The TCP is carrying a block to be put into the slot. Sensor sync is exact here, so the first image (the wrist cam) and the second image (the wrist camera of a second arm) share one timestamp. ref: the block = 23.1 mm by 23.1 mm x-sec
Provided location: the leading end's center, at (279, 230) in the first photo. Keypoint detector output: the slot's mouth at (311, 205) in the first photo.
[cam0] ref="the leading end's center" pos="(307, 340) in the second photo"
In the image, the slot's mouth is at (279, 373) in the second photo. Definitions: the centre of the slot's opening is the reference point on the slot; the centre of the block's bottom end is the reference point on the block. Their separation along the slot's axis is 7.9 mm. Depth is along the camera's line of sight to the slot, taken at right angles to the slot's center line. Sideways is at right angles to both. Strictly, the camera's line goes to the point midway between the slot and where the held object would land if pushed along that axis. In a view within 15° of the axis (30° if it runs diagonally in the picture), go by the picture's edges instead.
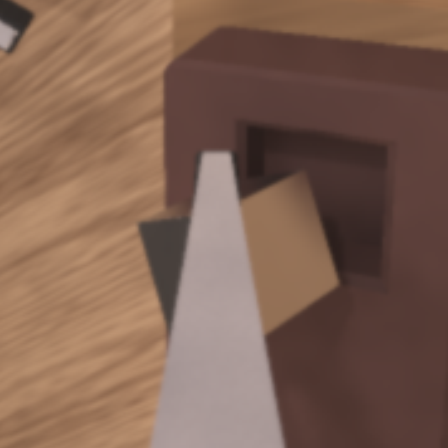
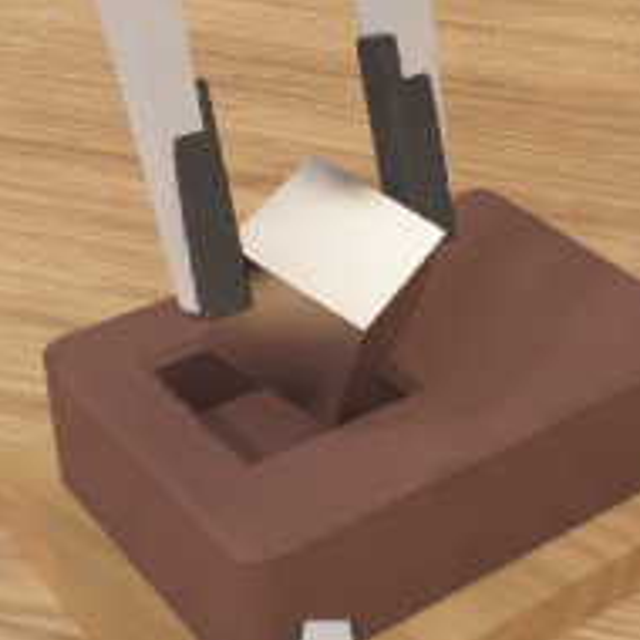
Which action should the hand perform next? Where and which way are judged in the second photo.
Tilt the block's tail end 10° to the left and 19° away from the viewer, pivoting on its leading end. Twist it 24° clockwise, as seen from its tail end. Move the block 5 mm to the left. Then slide it straight in.
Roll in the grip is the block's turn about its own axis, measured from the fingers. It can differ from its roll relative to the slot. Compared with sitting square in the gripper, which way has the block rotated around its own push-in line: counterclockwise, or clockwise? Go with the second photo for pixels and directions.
It has rotated counterclockwise, by 26 degrees.
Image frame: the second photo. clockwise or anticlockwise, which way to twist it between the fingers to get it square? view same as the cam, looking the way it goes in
clockwise
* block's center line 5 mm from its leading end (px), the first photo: (263, 239)
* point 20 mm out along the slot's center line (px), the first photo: (283, 253)
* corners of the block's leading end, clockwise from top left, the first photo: (224, 181), (304, 169), (339, 284), (255, 287)
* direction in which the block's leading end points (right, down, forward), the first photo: [0.66, -0.15, 0.74]
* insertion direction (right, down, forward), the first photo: [0.33, -0.23, 0.92]
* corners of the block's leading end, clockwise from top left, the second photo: (286, 259), (405, 333), (330, 428), (204, 347)
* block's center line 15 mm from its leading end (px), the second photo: (325, 281)
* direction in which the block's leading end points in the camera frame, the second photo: [-0.21, 0.57, 0.80]
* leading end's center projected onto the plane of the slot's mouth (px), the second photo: (307, 381)
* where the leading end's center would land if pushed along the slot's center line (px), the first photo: (290, 212)
